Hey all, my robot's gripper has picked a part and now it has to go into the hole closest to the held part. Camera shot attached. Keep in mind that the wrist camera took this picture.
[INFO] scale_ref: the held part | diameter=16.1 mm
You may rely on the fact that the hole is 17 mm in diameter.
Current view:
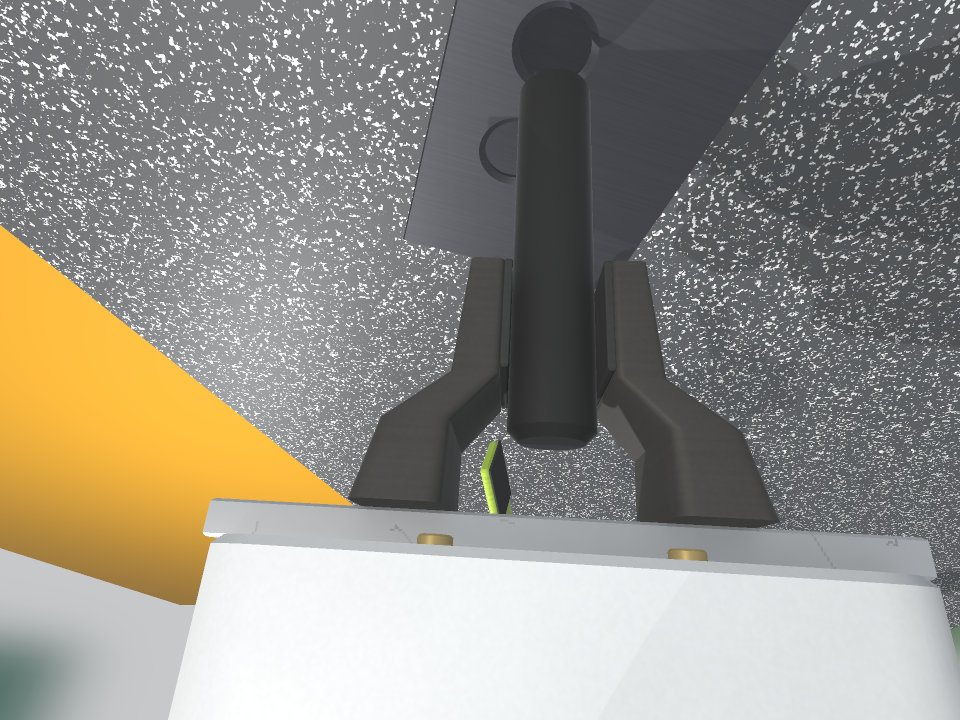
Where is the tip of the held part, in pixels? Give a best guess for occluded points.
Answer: [554, 92]
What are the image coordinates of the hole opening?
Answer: [555, 49]
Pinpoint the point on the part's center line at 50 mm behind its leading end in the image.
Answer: [552, 286]
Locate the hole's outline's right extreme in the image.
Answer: [592, 44]
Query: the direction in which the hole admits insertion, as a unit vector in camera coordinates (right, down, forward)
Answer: [0.06, -0.81, 0.59]
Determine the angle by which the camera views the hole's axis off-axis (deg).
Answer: 24°
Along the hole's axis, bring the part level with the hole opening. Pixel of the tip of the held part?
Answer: [553, 70]
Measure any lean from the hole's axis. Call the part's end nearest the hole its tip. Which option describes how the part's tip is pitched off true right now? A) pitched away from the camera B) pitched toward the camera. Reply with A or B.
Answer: B
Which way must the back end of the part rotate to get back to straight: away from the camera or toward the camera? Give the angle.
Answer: Toward the camera, 16°
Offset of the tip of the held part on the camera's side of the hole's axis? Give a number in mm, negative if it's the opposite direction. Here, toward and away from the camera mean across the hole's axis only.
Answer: -4.7
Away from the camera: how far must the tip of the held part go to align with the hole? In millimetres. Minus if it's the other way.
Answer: -4.7
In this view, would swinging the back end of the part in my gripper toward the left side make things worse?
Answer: Yes
